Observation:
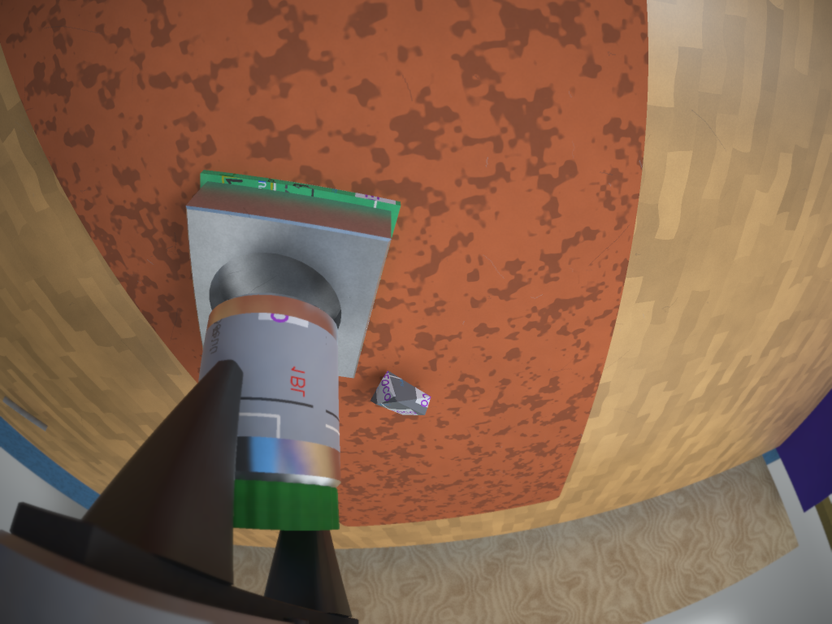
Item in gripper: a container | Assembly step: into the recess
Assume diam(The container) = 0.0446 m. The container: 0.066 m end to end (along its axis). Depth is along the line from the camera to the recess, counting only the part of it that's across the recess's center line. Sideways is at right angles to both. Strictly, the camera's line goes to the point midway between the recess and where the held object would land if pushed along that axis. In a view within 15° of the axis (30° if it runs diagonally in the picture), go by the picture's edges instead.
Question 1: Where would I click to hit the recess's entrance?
(273, 310)
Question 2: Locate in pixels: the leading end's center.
(273, 325)
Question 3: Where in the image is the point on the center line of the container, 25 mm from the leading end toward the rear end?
(267, 396)
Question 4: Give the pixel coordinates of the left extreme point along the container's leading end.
(214, 316)
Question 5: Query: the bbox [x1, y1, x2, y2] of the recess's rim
[209, 252, 341, 355]
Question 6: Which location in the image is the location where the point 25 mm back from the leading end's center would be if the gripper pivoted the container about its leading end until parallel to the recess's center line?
(257, 384)
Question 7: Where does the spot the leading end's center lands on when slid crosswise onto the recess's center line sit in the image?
(268, 326)
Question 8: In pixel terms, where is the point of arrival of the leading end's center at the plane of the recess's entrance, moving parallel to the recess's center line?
(277, 309)
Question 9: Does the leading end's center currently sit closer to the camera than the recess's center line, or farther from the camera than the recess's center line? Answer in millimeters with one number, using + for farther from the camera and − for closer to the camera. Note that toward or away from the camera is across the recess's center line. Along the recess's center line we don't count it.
-1.0
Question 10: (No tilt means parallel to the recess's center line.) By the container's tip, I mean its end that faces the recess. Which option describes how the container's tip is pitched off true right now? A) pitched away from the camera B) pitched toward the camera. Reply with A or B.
B
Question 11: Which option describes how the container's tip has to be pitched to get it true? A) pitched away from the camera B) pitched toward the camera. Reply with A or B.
A
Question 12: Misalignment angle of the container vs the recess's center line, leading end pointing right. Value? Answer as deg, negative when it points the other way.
-9.6
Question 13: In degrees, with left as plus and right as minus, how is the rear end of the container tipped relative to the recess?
-9.6°
